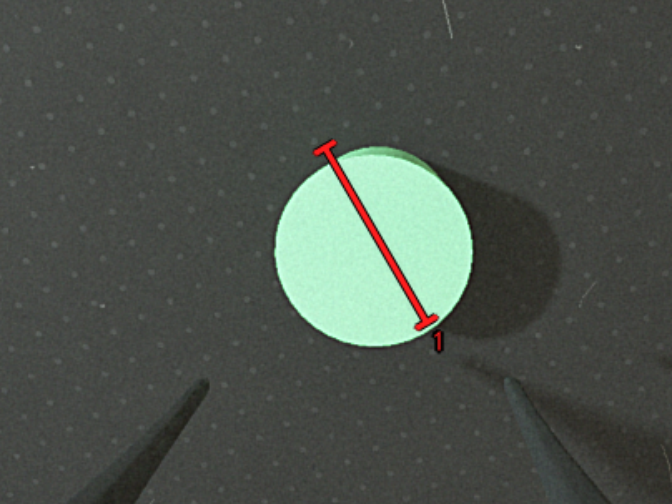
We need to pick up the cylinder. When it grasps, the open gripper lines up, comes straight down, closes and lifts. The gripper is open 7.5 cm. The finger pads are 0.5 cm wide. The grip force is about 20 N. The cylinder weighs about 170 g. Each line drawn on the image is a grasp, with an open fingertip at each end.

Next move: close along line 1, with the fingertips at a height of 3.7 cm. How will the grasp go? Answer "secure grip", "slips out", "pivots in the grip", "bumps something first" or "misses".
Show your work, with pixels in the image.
Open fingertips: (324, 147) and (426, 322)
Way in: clear.
The fingers overlap it by 2.1 cm from their tips.
Width at the pads: 6.3 cm
Once gripped, the pads press on it head-on.
Weight: about 170 g
Center of mass: (376, 235), 0.2 cm horizontally from the middle of where it's gripped
The pads can hold that.
Answer: secure grip
